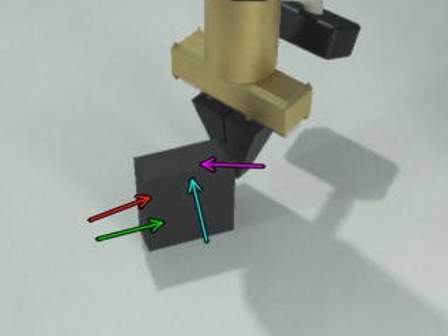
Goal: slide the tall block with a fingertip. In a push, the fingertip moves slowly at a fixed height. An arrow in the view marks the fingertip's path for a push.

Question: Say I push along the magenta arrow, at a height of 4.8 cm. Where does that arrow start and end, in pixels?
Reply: From [263, 166] to [202, 164]

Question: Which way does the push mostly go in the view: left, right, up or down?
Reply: left

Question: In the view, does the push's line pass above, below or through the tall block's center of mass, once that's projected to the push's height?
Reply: Above it

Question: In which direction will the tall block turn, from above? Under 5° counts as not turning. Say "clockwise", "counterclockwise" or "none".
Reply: counterclockwise
